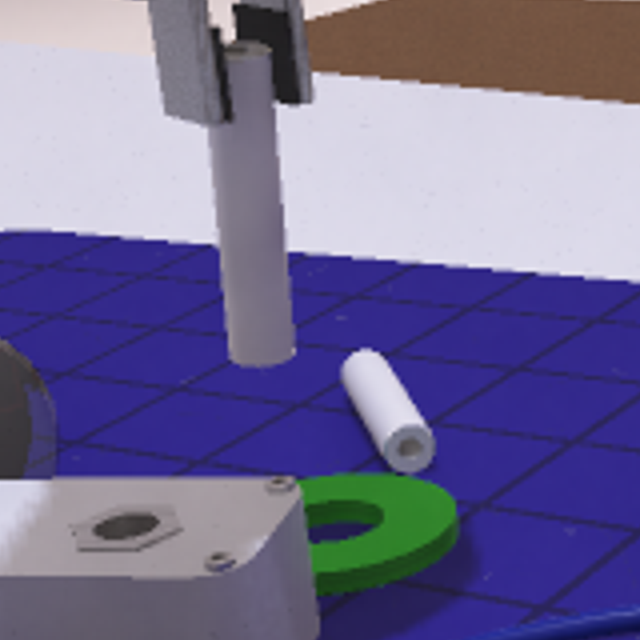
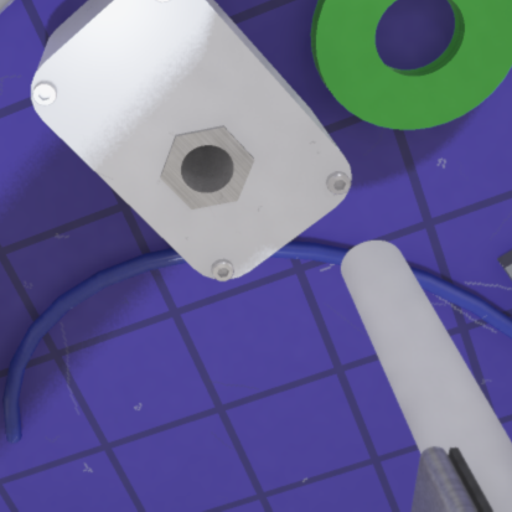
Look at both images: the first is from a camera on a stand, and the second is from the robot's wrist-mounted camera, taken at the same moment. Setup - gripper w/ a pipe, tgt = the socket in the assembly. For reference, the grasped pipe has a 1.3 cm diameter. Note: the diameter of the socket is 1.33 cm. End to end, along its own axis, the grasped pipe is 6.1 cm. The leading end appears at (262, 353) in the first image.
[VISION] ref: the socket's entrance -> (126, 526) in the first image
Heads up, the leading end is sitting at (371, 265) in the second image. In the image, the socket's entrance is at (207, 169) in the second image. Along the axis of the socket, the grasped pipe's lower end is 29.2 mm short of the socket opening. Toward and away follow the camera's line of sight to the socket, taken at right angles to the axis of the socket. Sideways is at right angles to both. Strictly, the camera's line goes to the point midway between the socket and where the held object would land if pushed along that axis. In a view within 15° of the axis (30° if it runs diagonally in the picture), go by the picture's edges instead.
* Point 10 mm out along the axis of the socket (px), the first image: (118, 479)
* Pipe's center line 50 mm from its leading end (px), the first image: (240, 107)
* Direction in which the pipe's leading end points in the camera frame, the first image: [0.05, 0.89, 0.46]
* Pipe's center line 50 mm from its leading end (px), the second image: (493, 503)
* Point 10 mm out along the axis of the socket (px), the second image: (212, 188)
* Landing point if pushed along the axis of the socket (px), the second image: (330, 196)
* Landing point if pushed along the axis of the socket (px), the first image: (281, 490)
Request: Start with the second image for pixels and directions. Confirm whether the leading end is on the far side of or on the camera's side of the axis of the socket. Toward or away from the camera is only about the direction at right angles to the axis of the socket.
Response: Far side
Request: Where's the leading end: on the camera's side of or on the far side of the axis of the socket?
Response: Far side
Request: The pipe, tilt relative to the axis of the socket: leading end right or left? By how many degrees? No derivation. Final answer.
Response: Right, 2°
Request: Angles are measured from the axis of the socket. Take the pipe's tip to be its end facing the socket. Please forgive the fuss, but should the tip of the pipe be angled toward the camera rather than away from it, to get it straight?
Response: No
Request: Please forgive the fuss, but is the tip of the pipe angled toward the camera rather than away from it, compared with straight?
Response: Yes
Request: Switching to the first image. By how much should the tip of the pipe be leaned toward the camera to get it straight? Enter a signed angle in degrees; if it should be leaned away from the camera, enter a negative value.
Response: 5°
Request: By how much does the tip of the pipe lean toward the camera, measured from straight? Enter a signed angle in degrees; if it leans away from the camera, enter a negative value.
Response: -5°
